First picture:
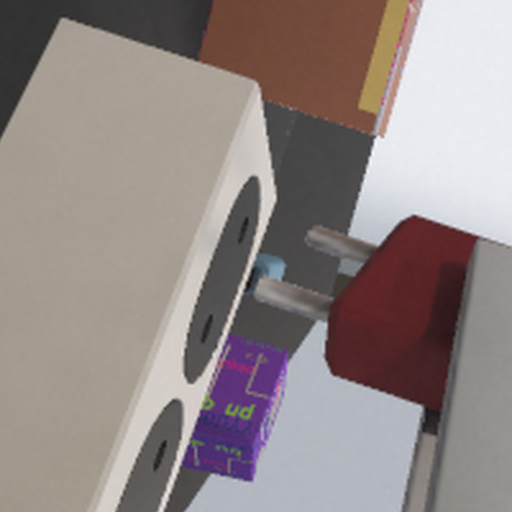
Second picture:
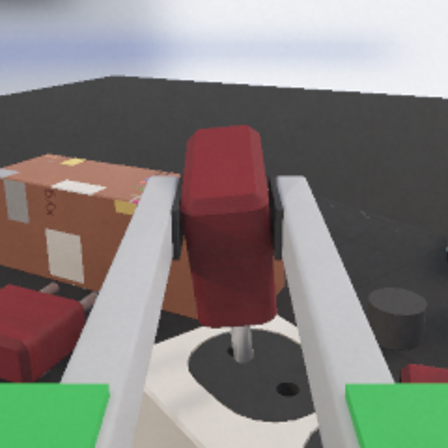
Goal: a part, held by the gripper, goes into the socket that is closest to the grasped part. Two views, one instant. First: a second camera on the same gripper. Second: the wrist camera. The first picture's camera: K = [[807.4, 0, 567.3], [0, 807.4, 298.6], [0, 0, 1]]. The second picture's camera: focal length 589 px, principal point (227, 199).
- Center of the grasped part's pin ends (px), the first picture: (285, 259)
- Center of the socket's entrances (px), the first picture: (225, 278)
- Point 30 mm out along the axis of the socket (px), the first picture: (393, 324)
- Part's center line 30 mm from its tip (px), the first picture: (443, 312)
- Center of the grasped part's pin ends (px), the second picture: (242, 328)
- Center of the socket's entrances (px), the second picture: (261, 369)
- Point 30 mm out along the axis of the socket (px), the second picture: (263, 255)
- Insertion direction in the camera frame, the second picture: [0.00, 0.95, 0.32]
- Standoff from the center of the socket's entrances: 9 mm
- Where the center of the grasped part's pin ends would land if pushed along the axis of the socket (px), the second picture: (242, 359)
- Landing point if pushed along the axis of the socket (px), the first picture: (236, 245)
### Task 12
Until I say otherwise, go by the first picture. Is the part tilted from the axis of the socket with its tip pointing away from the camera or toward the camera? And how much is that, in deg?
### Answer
Away, 13.0°
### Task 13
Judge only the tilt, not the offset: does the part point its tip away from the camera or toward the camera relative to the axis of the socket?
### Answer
Away
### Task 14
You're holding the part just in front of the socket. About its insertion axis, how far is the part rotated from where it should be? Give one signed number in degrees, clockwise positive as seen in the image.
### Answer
+36.2°
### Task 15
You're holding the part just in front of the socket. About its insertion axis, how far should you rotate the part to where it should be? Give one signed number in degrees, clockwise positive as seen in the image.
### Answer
-36.2°
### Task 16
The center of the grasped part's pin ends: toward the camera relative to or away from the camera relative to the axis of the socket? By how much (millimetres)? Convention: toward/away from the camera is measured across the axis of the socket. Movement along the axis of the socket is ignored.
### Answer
0 mm
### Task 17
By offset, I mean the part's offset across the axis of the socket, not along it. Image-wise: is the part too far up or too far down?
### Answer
Too far up
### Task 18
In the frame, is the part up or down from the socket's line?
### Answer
It's up from the line in the frame.
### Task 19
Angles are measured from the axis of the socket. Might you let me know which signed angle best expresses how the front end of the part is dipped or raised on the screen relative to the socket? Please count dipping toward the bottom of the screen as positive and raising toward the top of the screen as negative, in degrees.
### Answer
-2.9°
